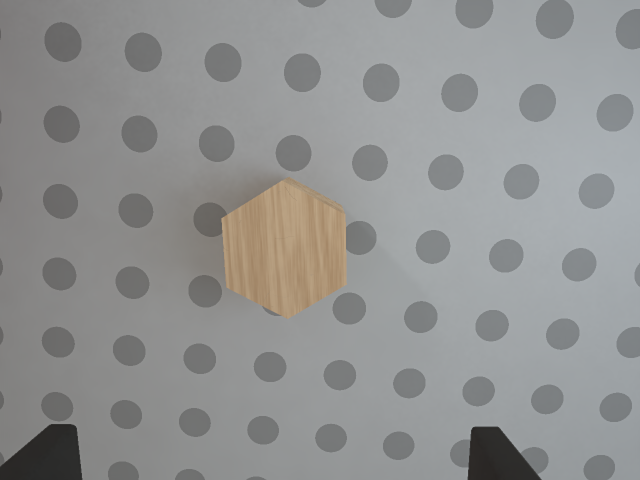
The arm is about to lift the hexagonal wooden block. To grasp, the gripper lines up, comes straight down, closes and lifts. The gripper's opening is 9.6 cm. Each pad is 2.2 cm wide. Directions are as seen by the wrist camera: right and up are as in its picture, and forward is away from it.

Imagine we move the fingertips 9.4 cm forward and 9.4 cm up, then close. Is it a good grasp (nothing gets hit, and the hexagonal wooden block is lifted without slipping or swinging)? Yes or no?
No
